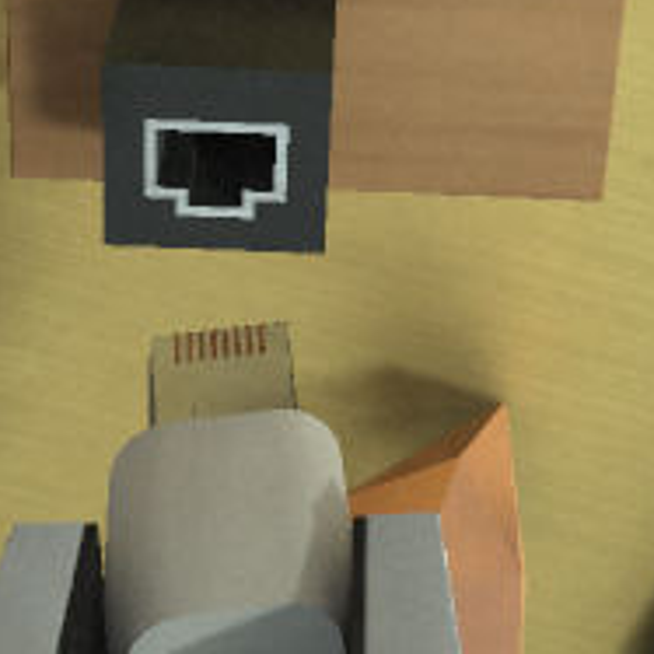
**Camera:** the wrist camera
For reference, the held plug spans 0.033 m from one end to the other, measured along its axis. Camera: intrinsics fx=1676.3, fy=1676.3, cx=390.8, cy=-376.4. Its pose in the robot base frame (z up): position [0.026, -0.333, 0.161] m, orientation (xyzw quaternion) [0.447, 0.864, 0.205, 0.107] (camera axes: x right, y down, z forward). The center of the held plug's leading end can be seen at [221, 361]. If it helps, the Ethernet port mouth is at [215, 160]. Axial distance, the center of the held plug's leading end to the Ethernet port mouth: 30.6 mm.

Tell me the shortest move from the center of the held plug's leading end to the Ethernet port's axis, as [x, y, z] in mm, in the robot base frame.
[4.7, -0.9, 0.4]
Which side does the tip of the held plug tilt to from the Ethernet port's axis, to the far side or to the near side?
far side
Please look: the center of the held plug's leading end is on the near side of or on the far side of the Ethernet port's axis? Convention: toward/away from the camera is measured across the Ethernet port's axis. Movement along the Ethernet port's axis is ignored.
near side
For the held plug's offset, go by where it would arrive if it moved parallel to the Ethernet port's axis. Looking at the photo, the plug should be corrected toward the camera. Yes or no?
No
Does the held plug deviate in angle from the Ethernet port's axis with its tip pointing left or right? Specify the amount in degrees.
left, 6°
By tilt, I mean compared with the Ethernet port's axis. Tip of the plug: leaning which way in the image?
Left
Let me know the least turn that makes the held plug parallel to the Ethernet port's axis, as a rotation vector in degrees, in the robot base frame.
[2, 10, 1]
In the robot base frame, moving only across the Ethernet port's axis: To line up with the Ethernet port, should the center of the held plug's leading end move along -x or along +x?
+x
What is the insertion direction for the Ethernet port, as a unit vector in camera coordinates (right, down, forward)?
[0.00, -0.35, 0.94]
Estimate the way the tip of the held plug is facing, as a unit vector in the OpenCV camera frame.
[-0.13, -0.23, 0.97]
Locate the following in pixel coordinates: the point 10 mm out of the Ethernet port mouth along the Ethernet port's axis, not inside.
[206, 227]
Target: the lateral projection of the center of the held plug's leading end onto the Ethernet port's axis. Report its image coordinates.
[182, 392]
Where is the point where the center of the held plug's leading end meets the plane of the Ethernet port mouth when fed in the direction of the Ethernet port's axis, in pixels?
[248, 133]
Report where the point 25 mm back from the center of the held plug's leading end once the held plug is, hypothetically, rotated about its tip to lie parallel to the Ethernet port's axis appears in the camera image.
[189, 628]
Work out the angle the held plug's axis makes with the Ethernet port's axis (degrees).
10°
